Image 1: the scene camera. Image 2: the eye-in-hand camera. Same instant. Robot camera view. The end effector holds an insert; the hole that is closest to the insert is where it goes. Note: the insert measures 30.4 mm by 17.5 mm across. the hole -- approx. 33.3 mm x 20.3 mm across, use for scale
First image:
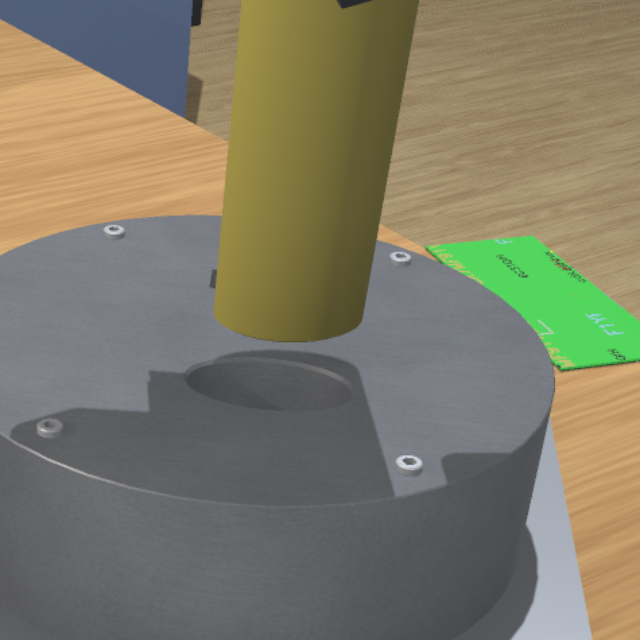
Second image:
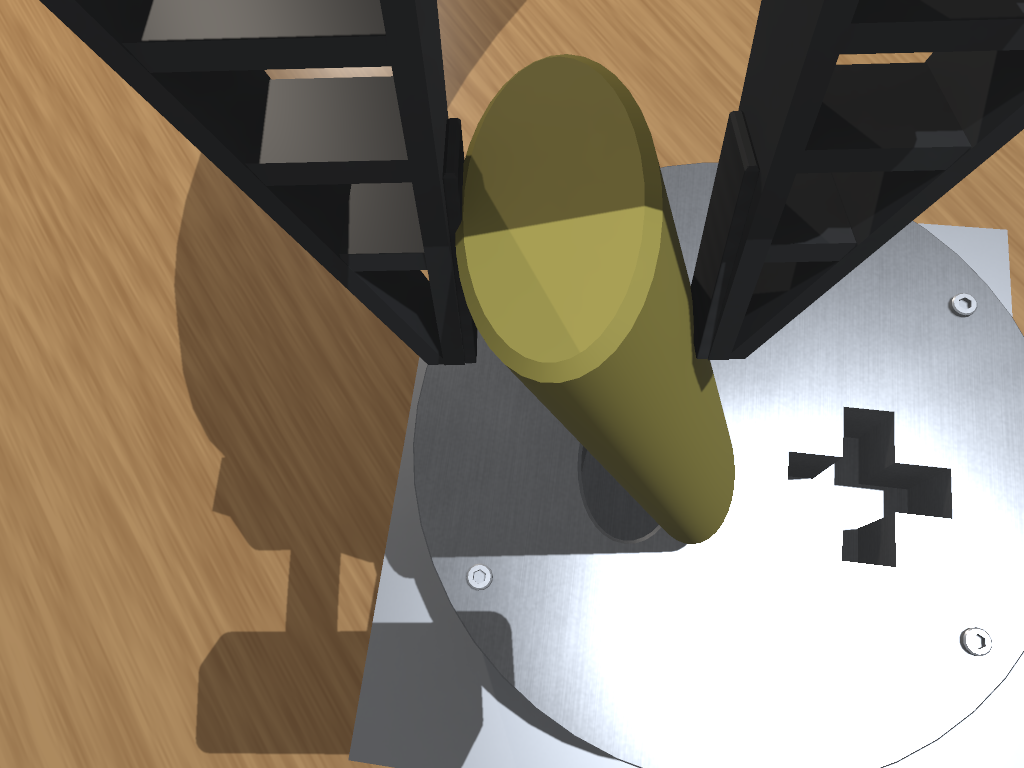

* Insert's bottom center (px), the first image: (287, 318)
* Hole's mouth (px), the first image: (269, 383)
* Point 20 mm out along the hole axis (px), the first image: (278, 293)
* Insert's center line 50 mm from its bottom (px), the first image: (316, 103)
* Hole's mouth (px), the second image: (631, 458)
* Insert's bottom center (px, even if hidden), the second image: (687, 464)
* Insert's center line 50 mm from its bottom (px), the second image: (645, 383)
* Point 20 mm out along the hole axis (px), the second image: (638, 433)
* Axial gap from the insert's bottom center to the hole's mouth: 9.8 mm
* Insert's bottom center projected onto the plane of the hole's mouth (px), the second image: (681, 474)
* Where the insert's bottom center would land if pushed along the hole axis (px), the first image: (282, 360)
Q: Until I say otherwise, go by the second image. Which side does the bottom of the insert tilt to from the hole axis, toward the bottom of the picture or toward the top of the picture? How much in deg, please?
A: Down, 1°
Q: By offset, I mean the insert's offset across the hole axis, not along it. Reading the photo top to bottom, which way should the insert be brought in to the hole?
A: Toward the top
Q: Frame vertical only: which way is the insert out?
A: Toward the bottom
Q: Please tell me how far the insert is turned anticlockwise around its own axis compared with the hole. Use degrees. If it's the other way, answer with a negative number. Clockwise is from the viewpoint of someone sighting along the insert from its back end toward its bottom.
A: +8
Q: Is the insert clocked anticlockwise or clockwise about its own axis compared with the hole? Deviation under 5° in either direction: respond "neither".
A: Anticlockwise
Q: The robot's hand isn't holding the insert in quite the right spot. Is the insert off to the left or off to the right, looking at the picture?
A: It's off to the right.
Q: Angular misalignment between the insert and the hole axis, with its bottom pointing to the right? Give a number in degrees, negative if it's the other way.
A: +13
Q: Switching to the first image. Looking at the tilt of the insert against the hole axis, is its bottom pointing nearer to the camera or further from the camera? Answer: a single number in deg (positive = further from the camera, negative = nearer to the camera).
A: +13
